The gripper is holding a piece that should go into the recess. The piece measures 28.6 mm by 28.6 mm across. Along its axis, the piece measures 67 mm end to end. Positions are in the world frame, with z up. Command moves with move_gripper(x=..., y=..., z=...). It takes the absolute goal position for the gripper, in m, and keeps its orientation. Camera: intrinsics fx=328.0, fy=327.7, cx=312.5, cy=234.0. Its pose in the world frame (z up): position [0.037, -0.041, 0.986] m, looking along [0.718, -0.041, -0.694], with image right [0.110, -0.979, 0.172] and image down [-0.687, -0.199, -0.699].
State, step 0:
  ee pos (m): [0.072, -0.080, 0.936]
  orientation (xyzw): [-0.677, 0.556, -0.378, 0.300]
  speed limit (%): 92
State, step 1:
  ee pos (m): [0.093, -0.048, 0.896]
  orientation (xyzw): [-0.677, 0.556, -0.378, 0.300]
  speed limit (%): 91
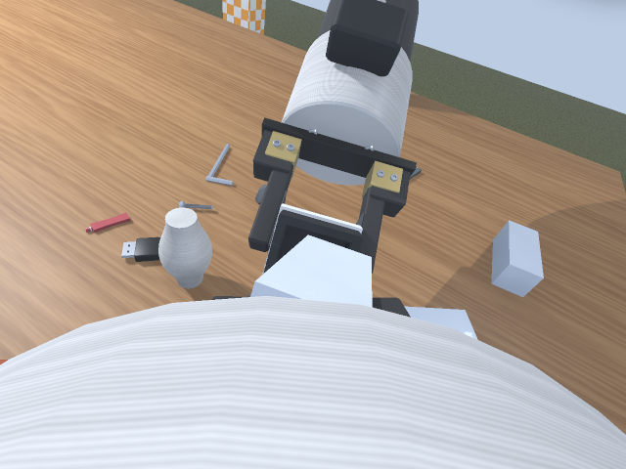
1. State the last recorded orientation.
[-0.677, 0.556, -0.378, 0.300]
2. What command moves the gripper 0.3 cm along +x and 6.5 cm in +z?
move_gripper(x=0.096, y=-0.048, z=0.961)
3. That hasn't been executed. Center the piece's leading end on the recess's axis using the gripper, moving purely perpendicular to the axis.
move_gripper(x=0.093, y=-0.039, z=0.895)
